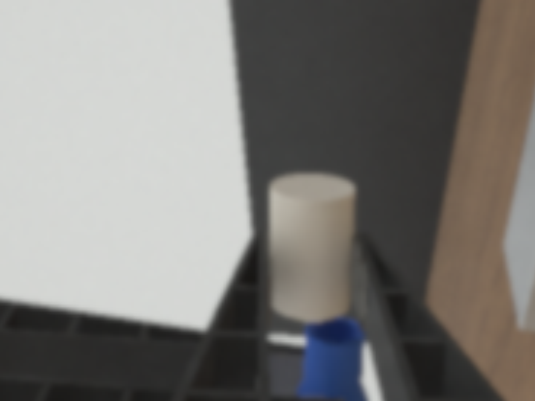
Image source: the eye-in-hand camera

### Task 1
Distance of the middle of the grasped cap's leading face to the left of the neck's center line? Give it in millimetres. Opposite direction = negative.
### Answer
+6.1

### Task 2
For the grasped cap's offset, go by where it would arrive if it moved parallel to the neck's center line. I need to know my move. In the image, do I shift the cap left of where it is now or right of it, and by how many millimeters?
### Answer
Right of it, 6.1 mm

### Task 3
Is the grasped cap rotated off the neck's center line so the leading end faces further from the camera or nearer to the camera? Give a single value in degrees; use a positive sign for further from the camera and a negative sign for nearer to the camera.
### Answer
-0.4

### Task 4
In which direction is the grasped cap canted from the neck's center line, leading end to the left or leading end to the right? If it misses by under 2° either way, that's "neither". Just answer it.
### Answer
neither

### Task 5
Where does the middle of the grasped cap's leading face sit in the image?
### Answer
[309, 302]

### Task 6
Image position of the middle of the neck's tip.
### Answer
[335, 330]

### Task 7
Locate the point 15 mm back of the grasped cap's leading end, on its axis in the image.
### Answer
[310, 242]

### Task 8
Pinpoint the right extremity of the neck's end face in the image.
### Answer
[364, 332]

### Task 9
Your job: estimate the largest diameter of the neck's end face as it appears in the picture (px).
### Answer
60

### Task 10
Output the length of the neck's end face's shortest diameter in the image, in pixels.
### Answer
29

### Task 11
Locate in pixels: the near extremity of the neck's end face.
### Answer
[334, 344]

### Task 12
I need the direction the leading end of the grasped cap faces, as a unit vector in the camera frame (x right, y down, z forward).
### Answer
[0.02, 0.96, 0.27]

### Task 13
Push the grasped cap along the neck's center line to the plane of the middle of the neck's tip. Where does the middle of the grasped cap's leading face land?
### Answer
[308, 329]
